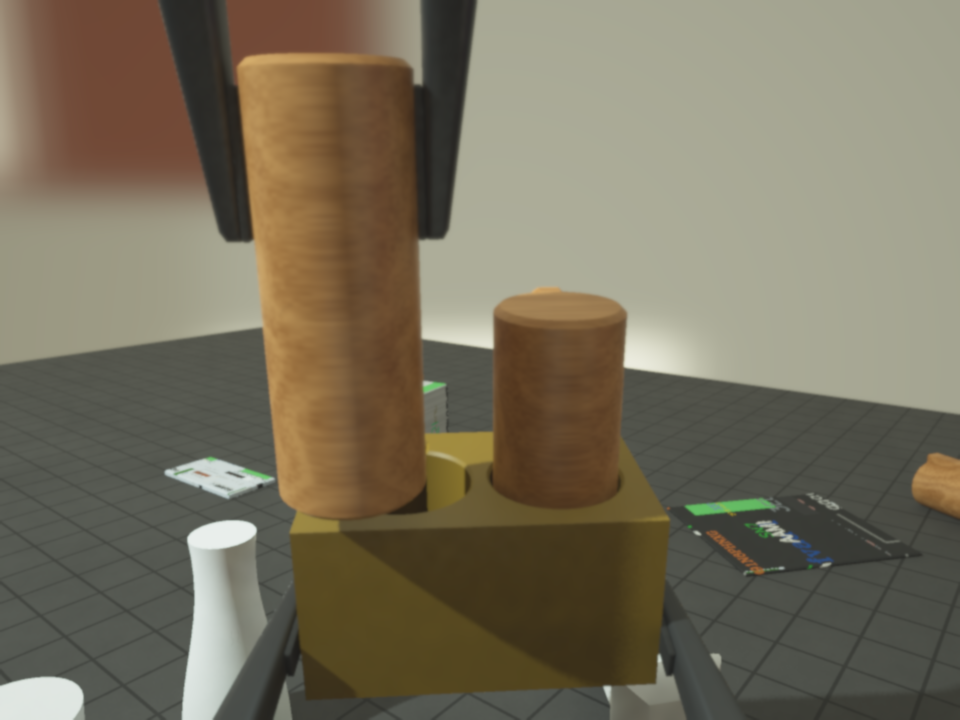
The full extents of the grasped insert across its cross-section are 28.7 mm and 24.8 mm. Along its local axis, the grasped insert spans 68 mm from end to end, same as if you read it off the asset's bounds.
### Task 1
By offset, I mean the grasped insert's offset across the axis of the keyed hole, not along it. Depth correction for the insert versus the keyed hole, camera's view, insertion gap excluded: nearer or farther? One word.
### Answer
farther
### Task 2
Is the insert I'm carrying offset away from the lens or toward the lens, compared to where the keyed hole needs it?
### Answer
It's offset toward the lens.
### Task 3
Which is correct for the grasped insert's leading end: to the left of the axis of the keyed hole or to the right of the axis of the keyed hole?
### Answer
left
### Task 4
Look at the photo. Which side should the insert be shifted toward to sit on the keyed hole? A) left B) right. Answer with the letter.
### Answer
B
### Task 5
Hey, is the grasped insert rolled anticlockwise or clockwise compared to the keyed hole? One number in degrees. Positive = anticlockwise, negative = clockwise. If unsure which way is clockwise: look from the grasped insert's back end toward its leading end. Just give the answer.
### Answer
0
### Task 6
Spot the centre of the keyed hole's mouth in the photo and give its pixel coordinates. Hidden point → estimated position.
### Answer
[405, 479]
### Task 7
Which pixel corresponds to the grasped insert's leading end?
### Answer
[354, 486]
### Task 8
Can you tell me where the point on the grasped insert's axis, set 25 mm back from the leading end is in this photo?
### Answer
[345, 348]
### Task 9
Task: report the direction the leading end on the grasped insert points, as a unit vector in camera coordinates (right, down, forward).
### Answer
[0.01, 0.95, 0.31]
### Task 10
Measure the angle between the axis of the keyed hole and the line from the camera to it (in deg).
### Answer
63
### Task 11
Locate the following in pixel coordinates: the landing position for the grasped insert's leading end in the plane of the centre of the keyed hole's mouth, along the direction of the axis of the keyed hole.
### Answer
[356, 526]
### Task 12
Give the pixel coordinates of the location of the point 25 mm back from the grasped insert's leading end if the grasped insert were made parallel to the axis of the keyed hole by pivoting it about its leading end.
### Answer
[345, 348]
